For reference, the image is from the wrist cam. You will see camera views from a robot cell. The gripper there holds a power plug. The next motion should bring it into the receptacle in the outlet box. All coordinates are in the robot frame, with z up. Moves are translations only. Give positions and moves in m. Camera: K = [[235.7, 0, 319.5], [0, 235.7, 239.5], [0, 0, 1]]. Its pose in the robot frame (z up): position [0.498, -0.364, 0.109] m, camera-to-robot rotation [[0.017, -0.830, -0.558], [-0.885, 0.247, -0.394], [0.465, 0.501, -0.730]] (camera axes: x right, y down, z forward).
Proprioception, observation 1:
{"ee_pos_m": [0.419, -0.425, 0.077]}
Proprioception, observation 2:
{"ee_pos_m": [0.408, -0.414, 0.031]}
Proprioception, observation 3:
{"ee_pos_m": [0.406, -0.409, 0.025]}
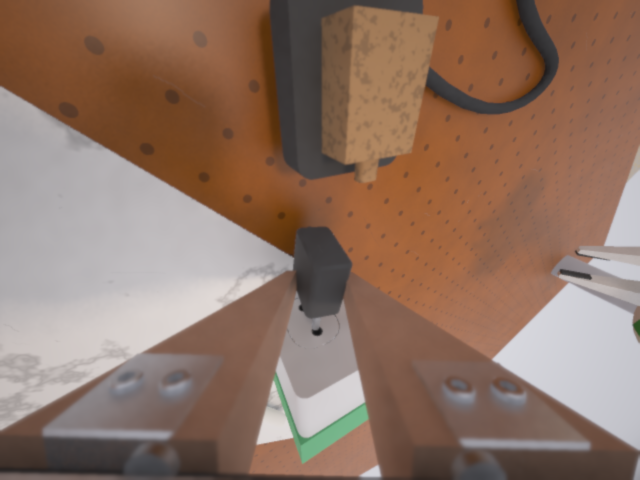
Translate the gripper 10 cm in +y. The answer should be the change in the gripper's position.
[0.000, 0.100, 0.000]
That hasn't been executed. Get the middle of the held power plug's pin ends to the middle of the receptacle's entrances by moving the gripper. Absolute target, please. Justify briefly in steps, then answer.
Now at [0.406, -0.409, 0.025]
Move by [-0.002, 0.001, 0.002]
x: 0.406 - 0.002 = 0.404
y: -0.409 + 0.001 = -0.408
z: 0.025 + 0.002 = 0.027
So: [0.404, -0.408, 0.027]
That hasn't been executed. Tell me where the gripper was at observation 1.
[0.419, -0.425, 0.077]
